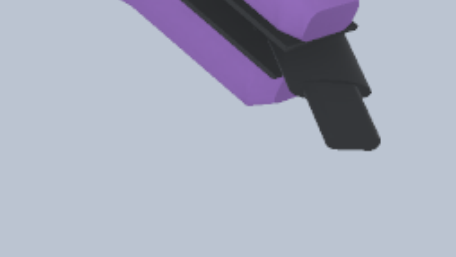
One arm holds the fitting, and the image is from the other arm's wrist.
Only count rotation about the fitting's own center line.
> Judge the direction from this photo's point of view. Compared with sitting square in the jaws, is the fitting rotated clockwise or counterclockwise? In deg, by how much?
7 deg counterclockwise
